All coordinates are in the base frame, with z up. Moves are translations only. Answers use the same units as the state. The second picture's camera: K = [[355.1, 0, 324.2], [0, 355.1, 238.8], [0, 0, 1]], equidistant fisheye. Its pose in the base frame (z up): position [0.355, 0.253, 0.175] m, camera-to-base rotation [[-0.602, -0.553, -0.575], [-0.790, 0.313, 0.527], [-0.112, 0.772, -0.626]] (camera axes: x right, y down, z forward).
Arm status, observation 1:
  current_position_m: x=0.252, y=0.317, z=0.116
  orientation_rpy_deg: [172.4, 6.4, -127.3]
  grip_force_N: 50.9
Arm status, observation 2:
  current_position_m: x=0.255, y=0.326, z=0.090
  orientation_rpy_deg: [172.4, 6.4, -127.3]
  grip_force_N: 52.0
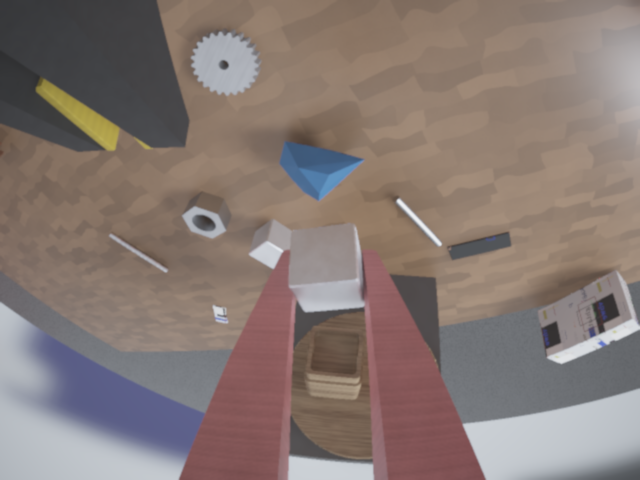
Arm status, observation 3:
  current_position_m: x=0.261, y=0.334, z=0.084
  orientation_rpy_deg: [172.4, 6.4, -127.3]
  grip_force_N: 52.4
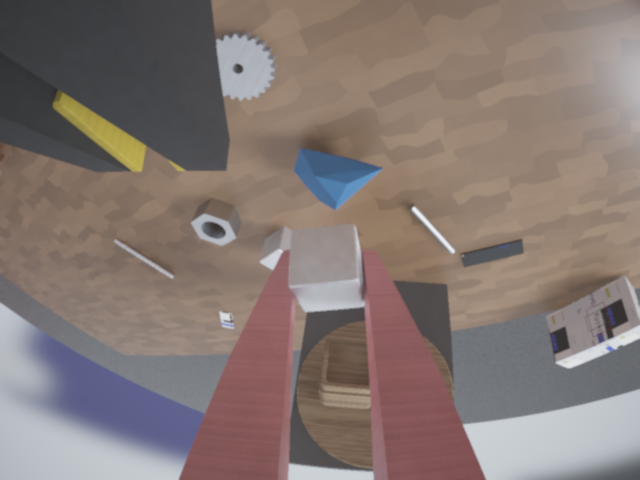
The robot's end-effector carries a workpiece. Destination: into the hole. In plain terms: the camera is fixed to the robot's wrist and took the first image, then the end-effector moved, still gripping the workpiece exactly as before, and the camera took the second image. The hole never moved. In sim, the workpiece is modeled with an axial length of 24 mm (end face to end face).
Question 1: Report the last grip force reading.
52.4 N
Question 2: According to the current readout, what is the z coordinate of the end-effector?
0.084
